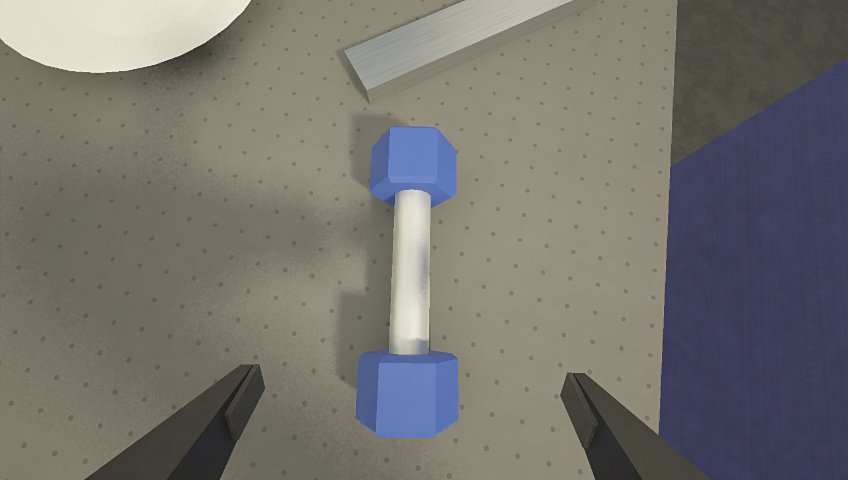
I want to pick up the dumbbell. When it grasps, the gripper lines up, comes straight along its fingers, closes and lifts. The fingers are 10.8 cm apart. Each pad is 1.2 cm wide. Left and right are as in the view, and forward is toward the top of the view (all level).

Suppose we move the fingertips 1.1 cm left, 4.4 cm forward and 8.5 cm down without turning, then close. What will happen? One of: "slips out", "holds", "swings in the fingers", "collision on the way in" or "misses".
holds

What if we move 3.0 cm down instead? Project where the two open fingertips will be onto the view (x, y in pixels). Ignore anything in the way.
[293, 365] and [534, 371]

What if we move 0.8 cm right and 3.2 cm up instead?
[237, 394] and [642, 404]

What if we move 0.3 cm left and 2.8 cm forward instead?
[263, 296] and [546, 305]

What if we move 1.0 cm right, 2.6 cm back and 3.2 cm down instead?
[311, 427] and [558, 433]

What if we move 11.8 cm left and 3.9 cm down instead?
[45, 363] and [279, 369]

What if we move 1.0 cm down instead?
[274, 371] and [551, 378]

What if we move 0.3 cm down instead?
[267, 374] and [558, 381]

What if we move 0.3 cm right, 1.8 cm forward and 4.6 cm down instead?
[313, 323] and [525, 329]
